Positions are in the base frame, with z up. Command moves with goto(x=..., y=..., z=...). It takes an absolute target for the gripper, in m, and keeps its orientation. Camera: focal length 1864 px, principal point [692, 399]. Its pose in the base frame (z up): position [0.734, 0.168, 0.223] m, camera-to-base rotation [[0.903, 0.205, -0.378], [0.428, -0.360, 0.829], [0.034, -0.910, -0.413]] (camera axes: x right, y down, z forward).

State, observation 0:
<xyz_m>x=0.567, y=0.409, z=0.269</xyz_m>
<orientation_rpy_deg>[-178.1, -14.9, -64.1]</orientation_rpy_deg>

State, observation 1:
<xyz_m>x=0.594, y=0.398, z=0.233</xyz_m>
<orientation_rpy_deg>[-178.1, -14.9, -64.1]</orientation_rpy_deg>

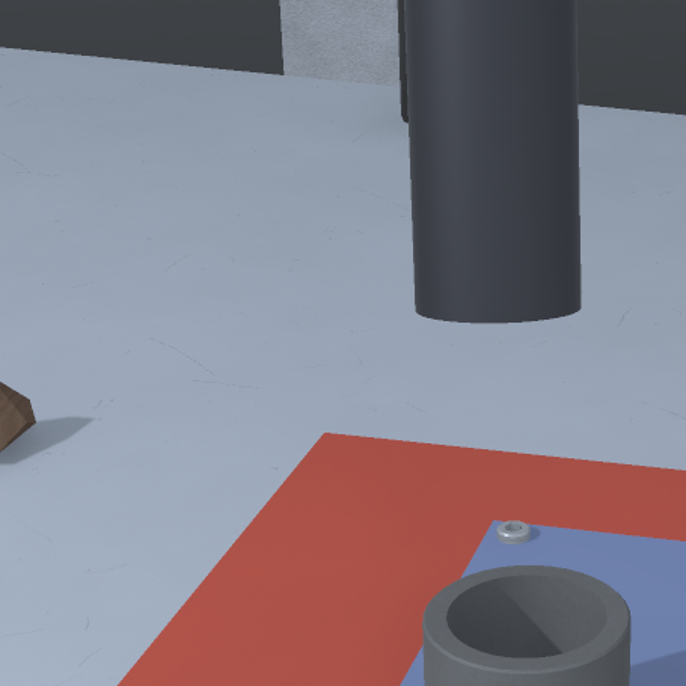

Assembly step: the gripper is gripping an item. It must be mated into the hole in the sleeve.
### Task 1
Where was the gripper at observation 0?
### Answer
x=0.567, y=0.409, z=0.269
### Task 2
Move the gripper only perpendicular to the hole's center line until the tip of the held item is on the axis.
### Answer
goto(x=0.598, y=0.399, z=0.233)
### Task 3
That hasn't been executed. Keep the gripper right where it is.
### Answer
goto(x=0.594, y=0.398, z=0.233)
